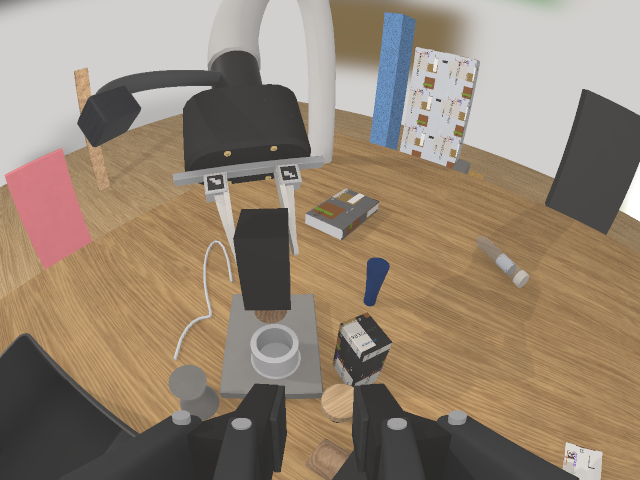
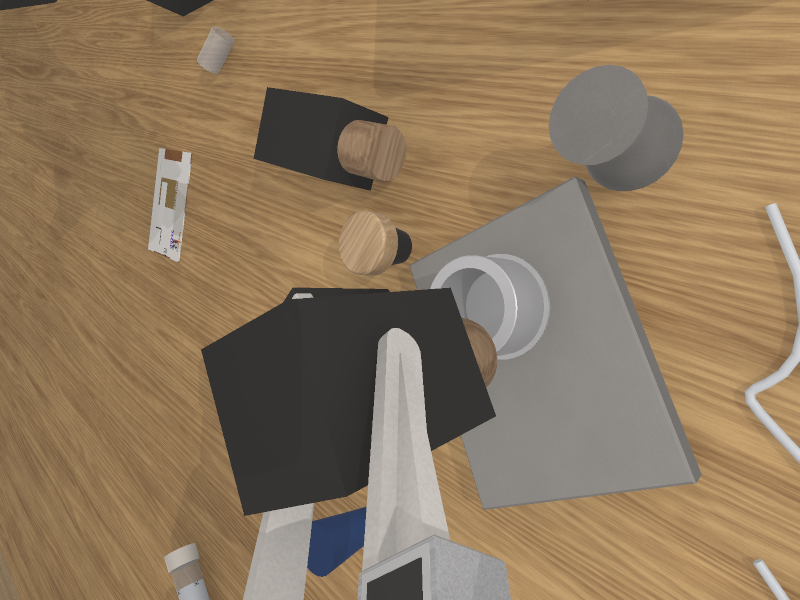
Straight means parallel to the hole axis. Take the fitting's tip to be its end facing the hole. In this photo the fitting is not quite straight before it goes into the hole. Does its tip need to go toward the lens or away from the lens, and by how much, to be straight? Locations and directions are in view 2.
Toward the lens, 3°
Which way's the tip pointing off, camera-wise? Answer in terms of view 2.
Away from the camera.
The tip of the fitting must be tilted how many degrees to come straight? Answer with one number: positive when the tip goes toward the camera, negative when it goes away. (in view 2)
+3°
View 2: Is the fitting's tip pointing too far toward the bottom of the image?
No
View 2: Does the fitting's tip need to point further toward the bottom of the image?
Yes
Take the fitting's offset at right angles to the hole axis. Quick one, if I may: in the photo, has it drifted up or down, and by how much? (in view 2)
Down, 17.0 mm
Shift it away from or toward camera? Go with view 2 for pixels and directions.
Away
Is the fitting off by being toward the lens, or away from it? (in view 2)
Toward the lens, 6.7 mm.
